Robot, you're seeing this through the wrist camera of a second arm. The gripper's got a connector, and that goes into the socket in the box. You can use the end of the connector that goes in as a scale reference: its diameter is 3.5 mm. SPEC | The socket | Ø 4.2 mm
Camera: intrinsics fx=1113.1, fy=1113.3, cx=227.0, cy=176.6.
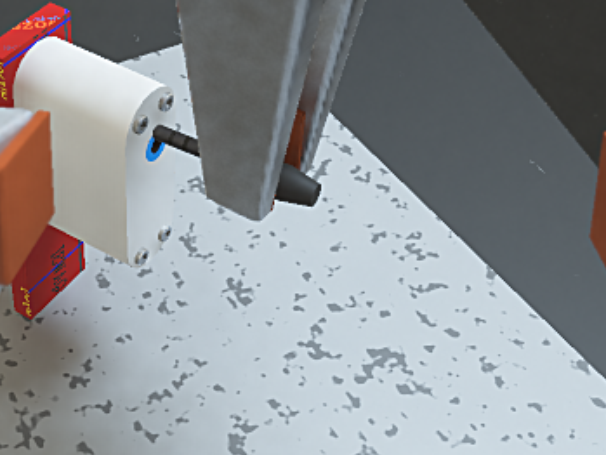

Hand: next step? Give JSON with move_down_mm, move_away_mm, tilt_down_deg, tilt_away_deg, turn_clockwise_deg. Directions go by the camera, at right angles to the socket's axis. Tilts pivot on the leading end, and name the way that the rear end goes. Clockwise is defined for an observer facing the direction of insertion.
{"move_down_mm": 2.6, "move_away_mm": 11.3, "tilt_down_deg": 3, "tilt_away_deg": -3, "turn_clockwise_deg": 0}
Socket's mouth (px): (156, 144)
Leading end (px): (155, 131)
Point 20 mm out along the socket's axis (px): (231, 179)
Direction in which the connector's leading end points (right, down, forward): [-0.87, -0.35, 0.33]
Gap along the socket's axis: 3.9 mm
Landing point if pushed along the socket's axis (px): (140, 124)
